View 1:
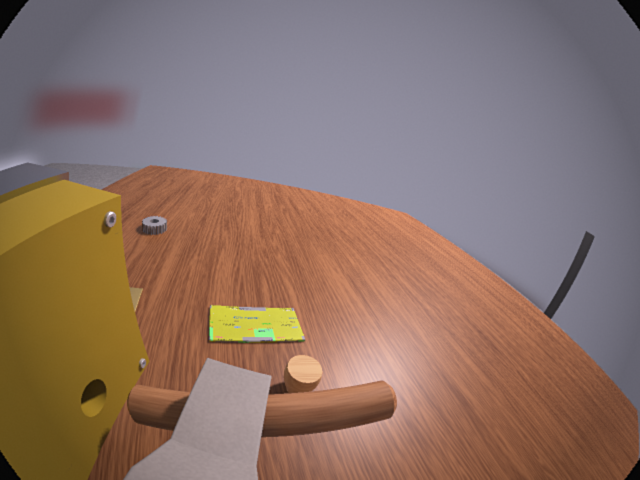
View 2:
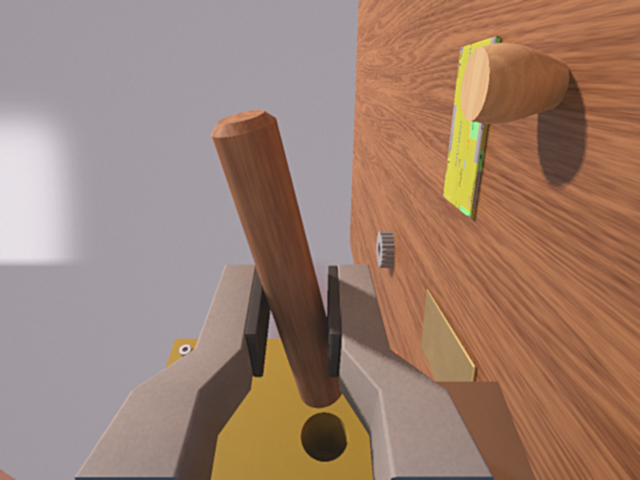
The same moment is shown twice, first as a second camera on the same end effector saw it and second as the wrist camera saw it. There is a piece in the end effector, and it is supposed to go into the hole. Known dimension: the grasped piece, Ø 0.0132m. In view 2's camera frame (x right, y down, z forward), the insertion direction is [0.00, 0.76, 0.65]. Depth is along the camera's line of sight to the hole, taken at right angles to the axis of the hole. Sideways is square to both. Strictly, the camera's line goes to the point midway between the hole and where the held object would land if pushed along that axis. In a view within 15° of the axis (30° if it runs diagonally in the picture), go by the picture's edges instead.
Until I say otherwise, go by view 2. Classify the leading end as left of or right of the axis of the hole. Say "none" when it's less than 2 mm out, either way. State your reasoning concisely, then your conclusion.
Leading end at [322, 392], hole at [324, 435]
Gap along the axis ≈ 14.4 mm
Pushed straight in, it lands at [322, 415]
Its miss has a component of 2.8 px left
Scale that way ≈ 3.2 px/mm
Offset = 2.8 / 3.2 = 0.9 mm
Final answer: none
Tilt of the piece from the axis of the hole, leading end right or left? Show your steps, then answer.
Leading end at [322, 392]
50 mm back along its center line: [280, 251]
If it were straight, that would be at [325, 274]
The difference has a component of 47.9 px left
At about 4.48 px/mm, that's 47.9 / 4.48 = 10.7 mm
Its back end leans asin(10.7 / 50) = 12° that way, so its leading end points right
Final answer: right
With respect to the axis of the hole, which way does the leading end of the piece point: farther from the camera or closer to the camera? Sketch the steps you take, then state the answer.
Leading end at [322, 392]
50 mm back along its center line: [280, 251]
If it were straight, that would be at [325, 274]
The difference has a component of 28.6 px farther from the camera
At about 3.17 px/mm, that's 28.6 / 3.17 = 9.0 mm
Its back end leans asin(9.0 / 50) = 10° that way, so its leading end points closer to the camera
Final answer: closer
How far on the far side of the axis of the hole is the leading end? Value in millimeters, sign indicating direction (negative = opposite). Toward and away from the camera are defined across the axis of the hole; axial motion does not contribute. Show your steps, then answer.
View 2: leading end at [322, 392], hole at [324, 435]
View 1: leading end at [134, 403], hole at [94, 398]
Let g be the gap along the axis, d the offset away from view 2's camera, and s the offset to the right in view 2
s ≈ -0.9 mm
In view 2 it looks 11.3 mm out along the axis: 0.38 g + 0.93 d + 0.01 s = 11.3
In view 1 it looks 12.4 mm out along the axis: 0.83 g + 0.14 d + 0.54 s = 12.4
Solving: g = 14.5 mm, d = 6.2 mm
Final answer: 6.2
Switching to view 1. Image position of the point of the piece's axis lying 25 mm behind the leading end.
[205, 414]
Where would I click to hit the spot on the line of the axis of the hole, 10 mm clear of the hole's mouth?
[116, 412]
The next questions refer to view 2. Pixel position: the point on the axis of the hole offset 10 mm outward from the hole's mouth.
[325, 421]
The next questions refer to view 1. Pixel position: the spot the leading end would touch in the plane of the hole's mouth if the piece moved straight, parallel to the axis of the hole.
[102, 384]
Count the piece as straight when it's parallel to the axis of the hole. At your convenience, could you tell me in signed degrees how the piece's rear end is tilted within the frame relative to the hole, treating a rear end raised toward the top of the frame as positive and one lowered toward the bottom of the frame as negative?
+14°
